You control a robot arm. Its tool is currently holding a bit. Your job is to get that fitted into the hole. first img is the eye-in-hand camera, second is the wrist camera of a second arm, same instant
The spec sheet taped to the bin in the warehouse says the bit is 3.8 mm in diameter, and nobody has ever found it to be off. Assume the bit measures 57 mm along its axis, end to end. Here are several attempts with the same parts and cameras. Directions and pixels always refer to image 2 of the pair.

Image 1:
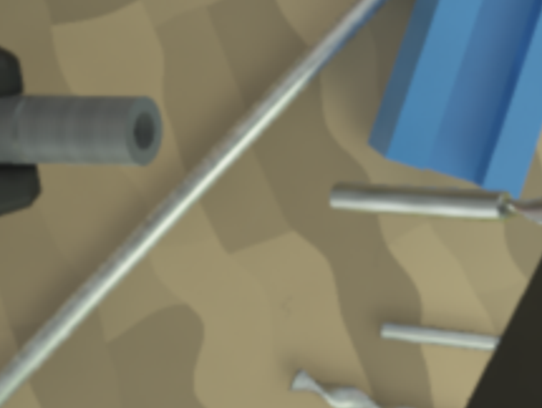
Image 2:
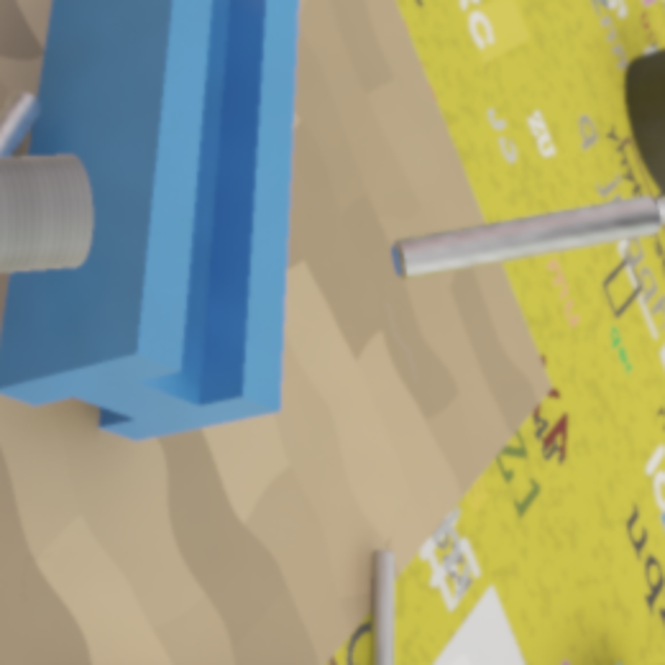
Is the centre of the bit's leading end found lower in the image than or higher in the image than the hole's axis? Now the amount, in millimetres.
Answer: 6.5 mm lower
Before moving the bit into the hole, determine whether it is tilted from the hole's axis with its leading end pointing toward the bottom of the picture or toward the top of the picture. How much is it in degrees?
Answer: 6 degrees down
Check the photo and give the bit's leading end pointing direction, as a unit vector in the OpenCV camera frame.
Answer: [-0.98, 0.15, -0.16]

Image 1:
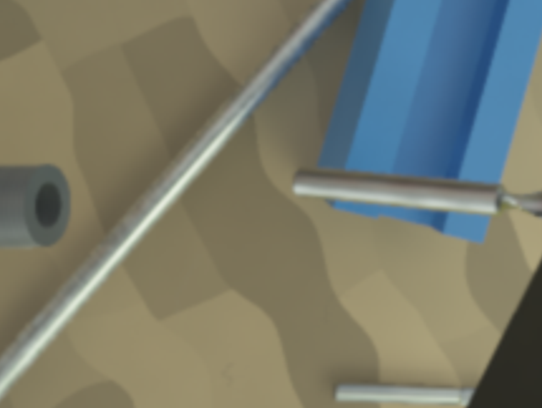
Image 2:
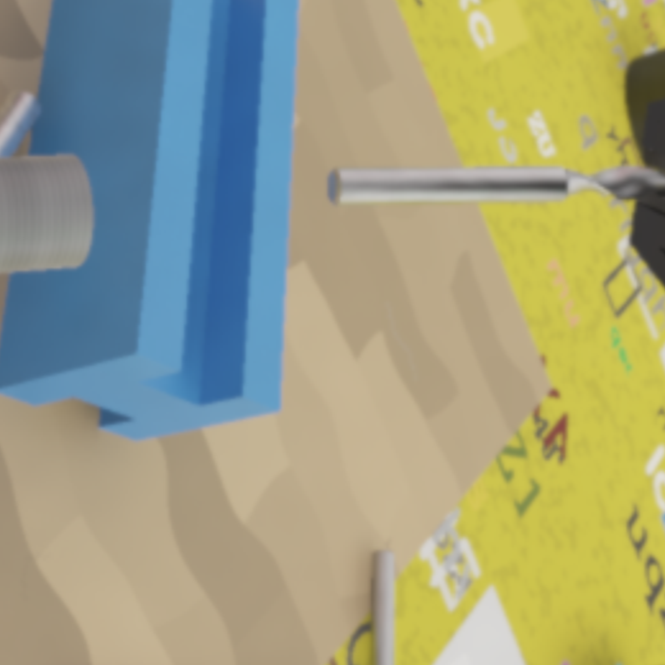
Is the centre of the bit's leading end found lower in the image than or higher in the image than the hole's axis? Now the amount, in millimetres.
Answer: 0.8 mm higher
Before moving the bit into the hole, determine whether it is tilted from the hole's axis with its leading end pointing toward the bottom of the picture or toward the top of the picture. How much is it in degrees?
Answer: 2 degrees up
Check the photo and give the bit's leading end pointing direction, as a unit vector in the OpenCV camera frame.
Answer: [-0.96, -0.01, -0.28]

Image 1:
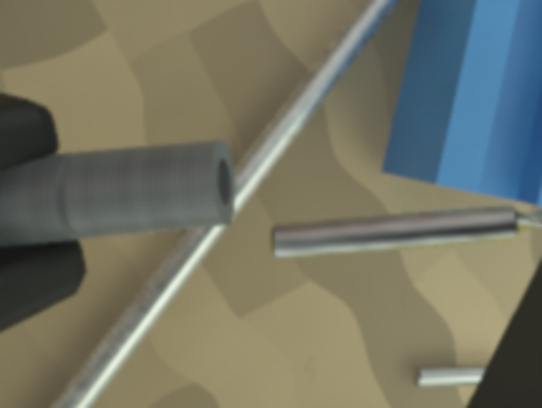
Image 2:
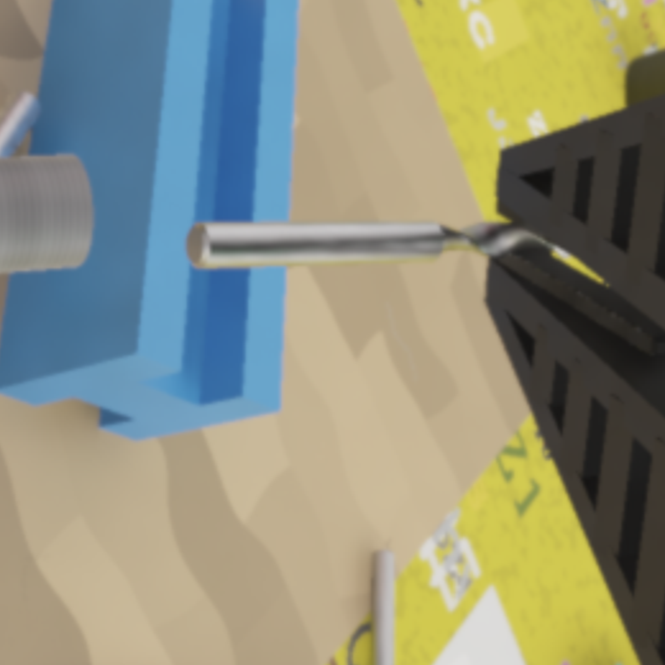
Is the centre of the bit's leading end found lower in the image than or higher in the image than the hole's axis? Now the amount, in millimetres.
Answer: 3.6 mm lower
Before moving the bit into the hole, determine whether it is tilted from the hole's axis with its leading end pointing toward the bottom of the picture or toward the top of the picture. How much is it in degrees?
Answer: 3 degrees up
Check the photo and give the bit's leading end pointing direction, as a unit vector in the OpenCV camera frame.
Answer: [-0.84, -0.04, -0.55]

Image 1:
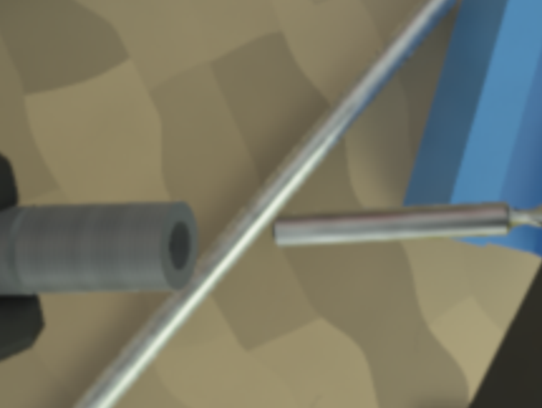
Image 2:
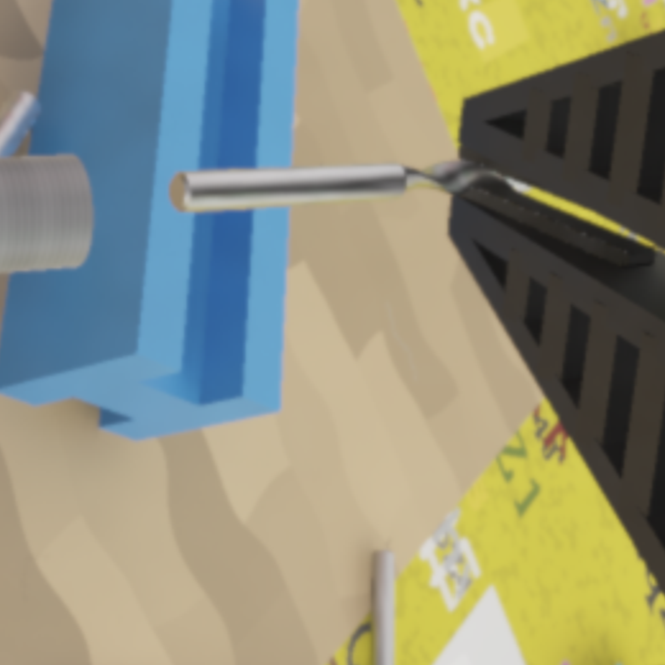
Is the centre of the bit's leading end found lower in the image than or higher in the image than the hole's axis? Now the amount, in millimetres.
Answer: 1.1 mm higher
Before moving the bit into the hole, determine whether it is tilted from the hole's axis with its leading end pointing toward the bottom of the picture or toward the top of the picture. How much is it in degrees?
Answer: 0 degrees
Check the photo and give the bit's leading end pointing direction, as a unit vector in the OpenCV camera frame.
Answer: [-0.84, 0.01, -0.55]
